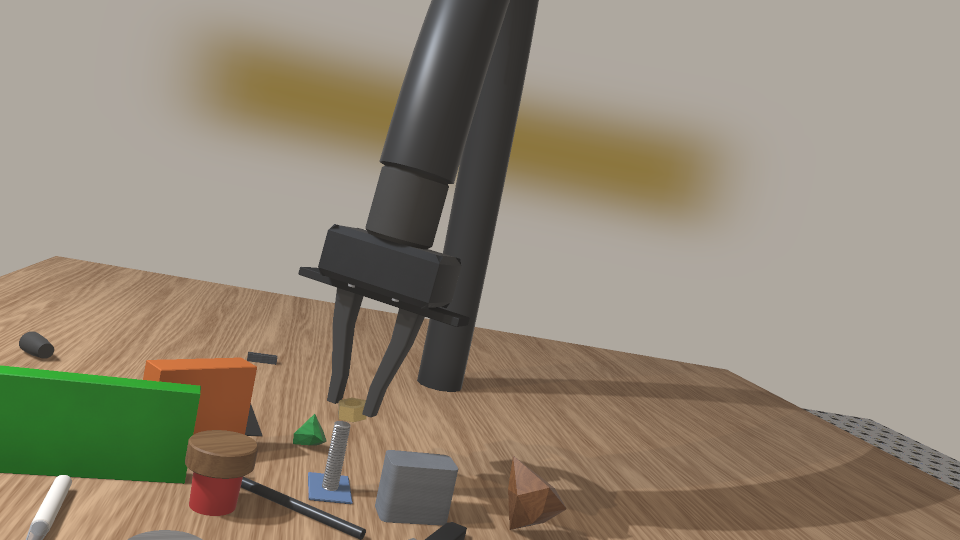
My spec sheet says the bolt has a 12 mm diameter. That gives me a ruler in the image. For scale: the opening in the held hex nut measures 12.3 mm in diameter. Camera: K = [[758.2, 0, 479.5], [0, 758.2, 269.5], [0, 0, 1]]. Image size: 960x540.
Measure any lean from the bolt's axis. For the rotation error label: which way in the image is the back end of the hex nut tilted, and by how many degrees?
Left, 8°

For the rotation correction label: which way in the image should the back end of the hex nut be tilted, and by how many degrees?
Right, 8°

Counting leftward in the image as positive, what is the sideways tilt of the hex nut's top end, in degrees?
8°

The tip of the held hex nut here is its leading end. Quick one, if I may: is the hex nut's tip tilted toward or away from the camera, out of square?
Away

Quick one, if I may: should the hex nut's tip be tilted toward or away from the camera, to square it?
Toward

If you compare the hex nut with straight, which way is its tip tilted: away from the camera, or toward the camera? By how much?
Away from the camera, 3 degrees

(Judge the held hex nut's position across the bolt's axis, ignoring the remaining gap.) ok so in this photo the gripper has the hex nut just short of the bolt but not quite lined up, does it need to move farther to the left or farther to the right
farther to the left

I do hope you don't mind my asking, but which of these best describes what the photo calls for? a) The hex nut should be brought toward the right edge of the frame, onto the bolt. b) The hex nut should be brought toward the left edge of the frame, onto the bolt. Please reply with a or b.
b
